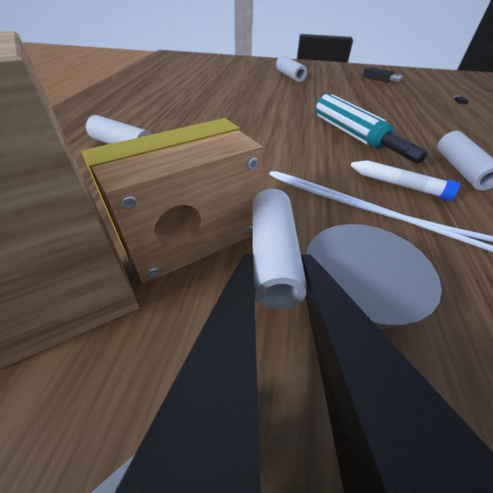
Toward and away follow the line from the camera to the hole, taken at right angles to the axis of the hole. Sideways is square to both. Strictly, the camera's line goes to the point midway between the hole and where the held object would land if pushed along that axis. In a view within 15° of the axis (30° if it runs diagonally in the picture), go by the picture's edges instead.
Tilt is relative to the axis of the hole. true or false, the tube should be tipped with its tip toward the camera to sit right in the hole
true
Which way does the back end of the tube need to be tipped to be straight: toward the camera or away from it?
The back end needs to be tipped away from the camera.
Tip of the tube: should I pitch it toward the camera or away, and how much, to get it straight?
Toward, 21.9°
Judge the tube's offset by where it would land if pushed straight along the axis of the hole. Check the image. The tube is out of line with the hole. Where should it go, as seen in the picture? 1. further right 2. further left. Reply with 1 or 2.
2
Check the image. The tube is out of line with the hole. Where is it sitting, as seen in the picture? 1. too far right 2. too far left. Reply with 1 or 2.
1
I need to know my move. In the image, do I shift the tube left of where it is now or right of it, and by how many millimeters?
Left of it, 35 mm
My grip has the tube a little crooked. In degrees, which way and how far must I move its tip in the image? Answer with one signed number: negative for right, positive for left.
26.8°
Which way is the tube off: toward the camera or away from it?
Away from the camera, 24 mm.
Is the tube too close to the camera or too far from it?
Too far
